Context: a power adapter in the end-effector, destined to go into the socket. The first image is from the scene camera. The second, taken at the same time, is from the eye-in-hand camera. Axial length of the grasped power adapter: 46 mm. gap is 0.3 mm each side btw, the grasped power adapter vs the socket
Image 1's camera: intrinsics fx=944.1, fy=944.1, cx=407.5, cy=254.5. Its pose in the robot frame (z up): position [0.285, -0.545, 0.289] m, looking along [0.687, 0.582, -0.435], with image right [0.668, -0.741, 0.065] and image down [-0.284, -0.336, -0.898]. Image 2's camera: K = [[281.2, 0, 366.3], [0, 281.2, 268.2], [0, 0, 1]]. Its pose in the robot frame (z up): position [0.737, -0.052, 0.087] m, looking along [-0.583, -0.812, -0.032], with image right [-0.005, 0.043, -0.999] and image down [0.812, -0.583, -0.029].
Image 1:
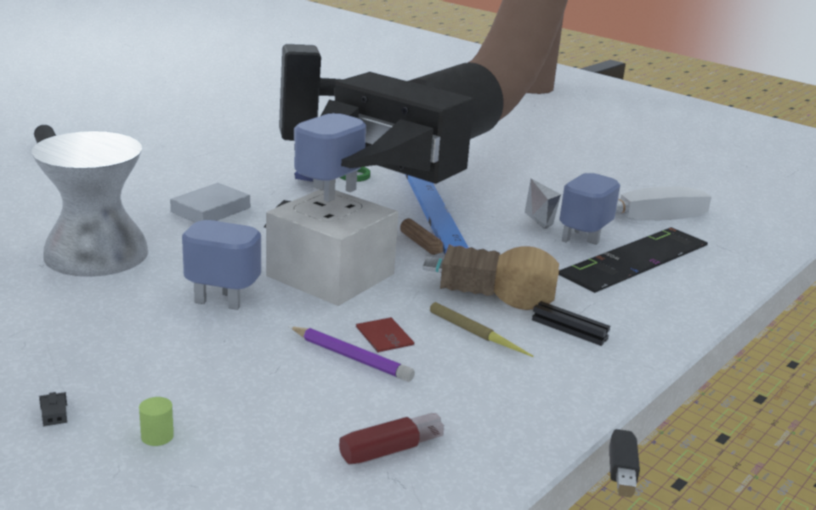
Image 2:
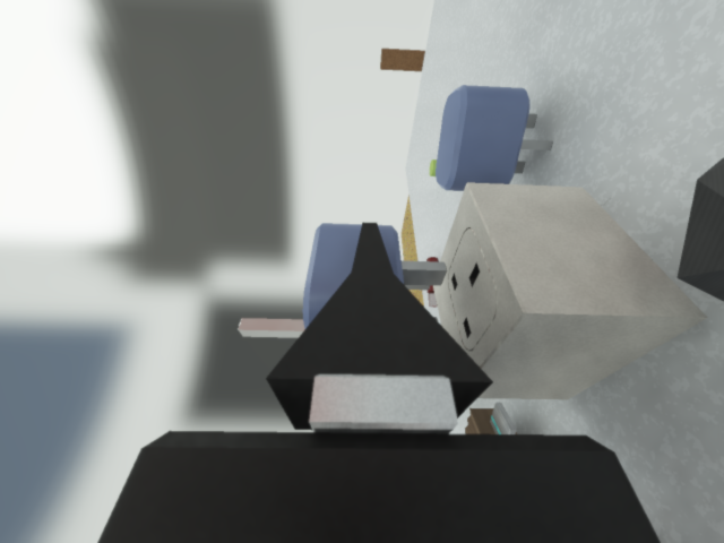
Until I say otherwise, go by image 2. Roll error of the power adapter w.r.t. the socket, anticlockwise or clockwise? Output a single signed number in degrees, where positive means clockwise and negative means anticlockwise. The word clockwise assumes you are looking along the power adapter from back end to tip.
0.0
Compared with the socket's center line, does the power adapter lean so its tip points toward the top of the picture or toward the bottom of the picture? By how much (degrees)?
0.0°
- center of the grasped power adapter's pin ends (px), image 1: [328, 191]
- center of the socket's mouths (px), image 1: [328, 207]
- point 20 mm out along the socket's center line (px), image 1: [329, 178]
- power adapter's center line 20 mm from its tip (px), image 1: [329, 162]
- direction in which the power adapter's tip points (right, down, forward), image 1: [-0.07, 0.90, 0.44]
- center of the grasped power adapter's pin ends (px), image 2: [438, 287]
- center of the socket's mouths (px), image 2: [467, 288]
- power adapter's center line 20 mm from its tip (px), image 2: [384, 286]
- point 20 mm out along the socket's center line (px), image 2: [413, 286]
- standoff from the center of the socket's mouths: 10.8 mm
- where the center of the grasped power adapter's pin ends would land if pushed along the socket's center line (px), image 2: [467, 288]
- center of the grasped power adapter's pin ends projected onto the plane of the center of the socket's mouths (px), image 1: [328, 207]
